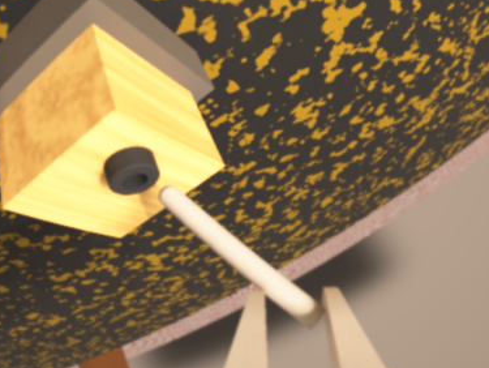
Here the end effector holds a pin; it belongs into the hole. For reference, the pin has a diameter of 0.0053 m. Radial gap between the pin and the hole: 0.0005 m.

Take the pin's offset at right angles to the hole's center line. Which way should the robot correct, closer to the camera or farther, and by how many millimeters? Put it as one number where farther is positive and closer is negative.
-4.0 mm
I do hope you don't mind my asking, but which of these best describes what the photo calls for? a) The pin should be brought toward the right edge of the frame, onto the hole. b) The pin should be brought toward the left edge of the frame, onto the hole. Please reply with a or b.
b
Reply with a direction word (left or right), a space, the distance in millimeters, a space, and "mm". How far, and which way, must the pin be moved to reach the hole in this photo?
left 5.5 mm
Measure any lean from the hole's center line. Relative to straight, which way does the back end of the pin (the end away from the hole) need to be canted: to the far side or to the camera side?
Far side
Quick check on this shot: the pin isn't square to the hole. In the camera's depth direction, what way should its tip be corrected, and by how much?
Toward the camera, 2°
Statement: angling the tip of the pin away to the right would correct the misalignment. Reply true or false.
true
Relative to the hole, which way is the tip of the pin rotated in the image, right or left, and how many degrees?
Left, 24 degrees
